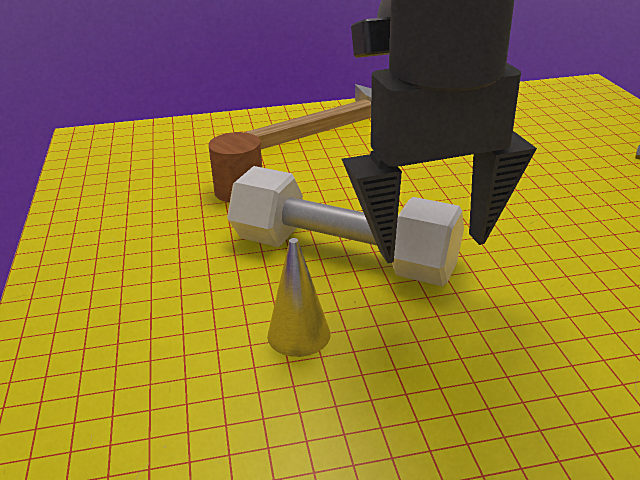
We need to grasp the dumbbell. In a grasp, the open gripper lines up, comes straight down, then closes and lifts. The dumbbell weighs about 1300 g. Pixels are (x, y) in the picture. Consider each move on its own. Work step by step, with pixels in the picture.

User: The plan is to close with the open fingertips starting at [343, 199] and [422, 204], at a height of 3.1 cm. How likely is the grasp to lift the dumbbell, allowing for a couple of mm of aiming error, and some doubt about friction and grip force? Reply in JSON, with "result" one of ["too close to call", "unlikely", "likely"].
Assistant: Way in: clear.
Between the pads: nothing. They close 0.9 cm to the side of it.
Answer: {"result": "unlikely"}

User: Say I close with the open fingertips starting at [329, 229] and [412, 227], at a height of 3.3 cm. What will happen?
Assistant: Way in: a finger hits the dumbbell at [421, 208].
Answer: A finger hits the dumbbell on the way in.
